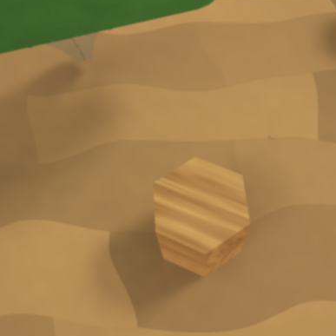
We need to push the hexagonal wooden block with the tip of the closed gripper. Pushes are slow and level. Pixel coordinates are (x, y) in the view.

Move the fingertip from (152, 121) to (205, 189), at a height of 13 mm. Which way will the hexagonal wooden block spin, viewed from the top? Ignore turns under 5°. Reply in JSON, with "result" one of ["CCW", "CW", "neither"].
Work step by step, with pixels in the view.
In the view, it goes mostly down.
The center of mass is at (200, 219). Projected to the push's height, it's at (200, 224).
The push's line passes right of the center of mass.
Pushing down, right of the center of mass, turns it clockwise.
Answer: {"result": "CW"}
